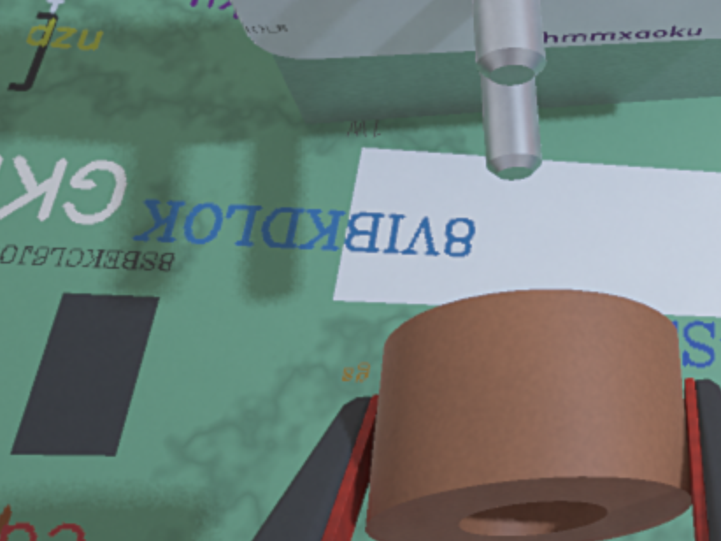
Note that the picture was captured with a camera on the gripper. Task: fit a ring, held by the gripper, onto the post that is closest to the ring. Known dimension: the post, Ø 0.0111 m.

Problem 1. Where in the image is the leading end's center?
(535,348)

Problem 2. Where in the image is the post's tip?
(512,75)

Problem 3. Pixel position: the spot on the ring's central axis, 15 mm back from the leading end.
(534,462)

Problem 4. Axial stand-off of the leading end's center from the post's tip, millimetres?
45.3 mm

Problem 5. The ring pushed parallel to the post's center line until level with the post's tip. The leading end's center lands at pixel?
(512,56)

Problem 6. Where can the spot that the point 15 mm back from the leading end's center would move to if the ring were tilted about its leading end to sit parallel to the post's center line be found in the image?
(544,465)

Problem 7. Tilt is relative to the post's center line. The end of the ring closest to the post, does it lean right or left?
It leans right.

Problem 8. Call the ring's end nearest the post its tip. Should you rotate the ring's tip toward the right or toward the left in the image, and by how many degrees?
Toward the left, 5°

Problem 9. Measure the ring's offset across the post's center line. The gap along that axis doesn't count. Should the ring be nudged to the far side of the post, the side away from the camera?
Yes

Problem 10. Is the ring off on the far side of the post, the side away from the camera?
No

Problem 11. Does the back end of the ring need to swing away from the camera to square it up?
Yes

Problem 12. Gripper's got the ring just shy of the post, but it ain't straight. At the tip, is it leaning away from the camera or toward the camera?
Away
